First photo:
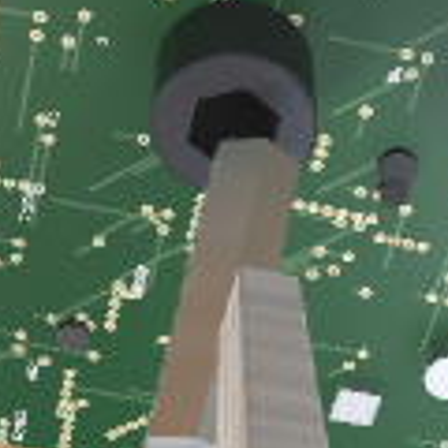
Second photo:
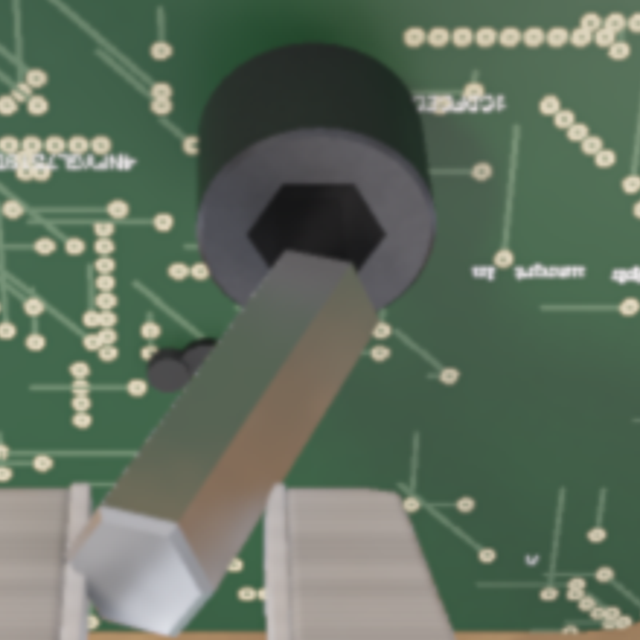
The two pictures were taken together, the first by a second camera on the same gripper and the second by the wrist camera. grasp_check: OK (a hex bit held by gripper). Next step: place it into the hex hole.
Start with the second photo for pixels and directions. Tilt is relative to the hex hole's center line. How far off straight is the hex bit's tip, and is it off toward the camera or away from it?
8°, away from the camera

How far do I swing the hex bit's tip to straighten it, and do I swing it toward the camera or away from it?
8°, toward the camera

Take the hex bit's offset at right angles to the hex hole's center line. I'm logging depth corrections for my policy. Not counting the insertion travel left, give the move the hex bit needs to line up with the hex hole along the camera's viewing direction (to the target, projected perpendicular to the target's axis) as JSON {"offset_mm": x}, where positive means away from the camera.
{"offset_mm": -2.2}

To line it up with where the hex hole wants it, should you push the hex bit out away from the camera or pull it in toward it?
Pull in

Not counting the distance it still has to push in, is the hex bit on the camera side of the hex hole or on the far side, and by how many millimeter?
On the far side, 2.2 mm.

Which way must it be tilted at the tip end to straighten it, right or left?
left
